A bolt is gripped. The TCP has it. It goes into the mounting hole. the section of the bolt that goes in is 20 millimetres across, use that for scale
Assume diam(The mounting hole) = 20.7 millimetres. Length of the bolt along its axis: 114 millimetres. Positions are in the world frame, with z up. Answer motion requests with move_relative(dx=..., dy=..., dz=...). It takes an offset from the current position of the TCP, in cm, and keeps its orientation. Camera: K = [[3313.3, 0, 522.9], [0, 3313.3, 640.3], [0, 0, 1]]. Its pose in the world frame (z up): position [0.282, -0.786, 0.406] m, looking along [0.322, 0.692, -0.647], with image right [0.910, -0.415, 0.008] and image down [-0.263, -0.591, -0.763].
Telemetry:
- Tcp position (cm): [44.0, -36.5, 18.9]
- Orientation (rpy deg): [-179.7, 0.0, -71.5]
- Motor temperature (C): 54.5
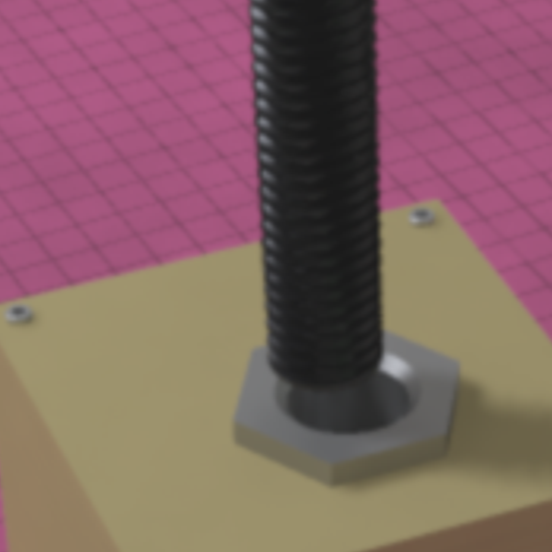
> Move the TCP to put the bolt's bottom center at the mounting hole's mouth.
move_relative(dx=0.4, dy=0.0, dz=-0.7)
